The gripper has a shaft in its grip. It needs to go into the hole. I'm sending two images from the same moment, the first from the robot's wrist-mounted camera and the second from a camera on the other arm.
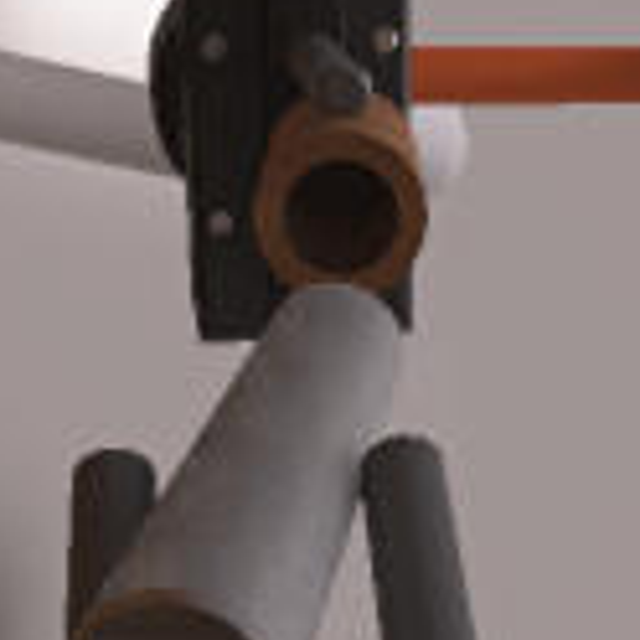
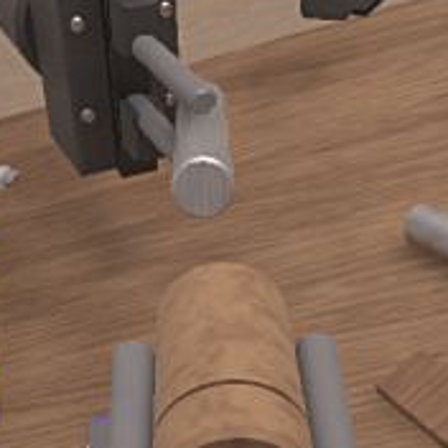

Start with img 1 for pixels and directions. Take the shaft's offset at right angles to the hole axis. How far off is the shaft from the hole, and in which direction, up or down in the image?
3 mm down
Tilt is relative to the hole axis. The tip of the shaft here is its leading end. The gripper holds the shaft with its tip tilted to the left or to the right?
The tip is tilted to the right.
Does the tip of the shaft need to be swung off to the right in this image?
No.
